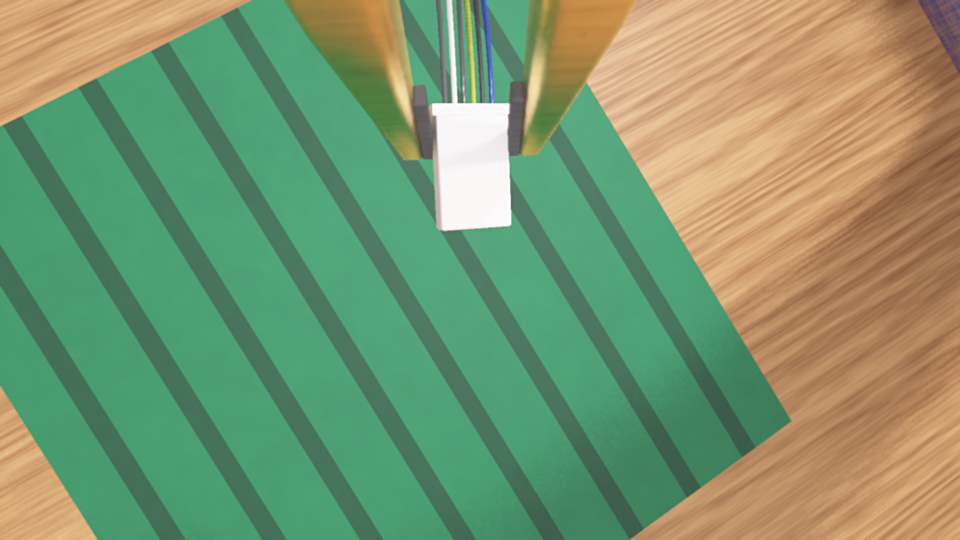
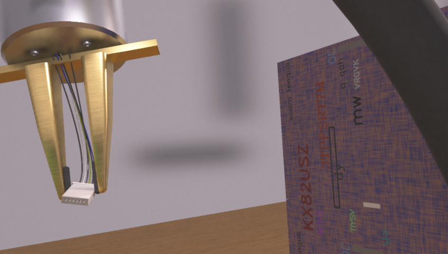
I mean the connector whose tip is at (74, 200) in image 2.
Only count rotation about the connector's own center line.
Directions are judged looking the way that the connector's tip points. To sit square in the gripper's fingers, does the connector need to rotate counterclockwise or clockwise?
Clockwise

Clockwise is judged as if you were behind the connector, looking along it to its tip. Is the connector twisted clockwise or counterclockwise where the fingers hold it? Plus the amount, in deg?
19° counterclockwise
